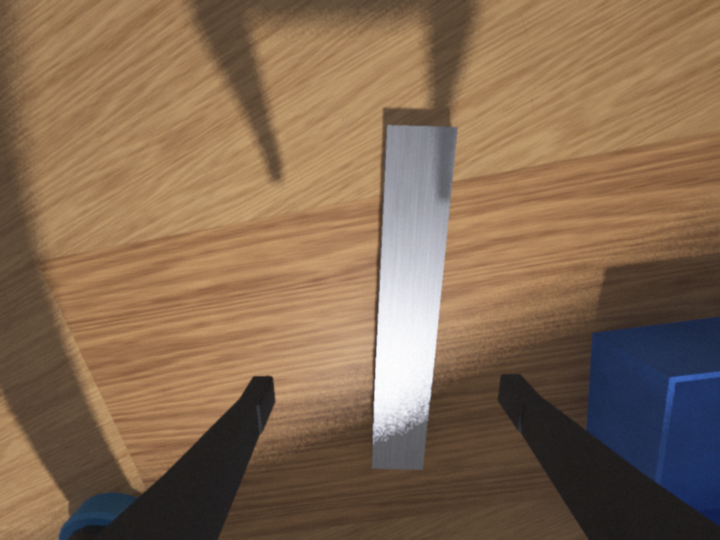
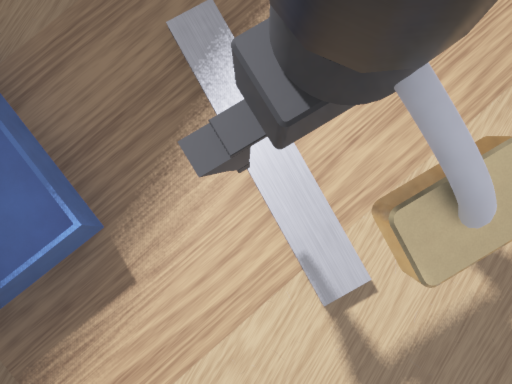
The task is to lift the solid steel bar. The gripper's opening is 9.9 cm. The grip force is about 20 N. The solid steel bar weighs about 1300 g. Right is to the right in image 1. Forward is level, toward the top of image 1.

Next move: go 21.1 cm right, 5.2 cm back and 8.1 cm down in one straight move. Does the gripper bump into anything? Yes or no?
Yes
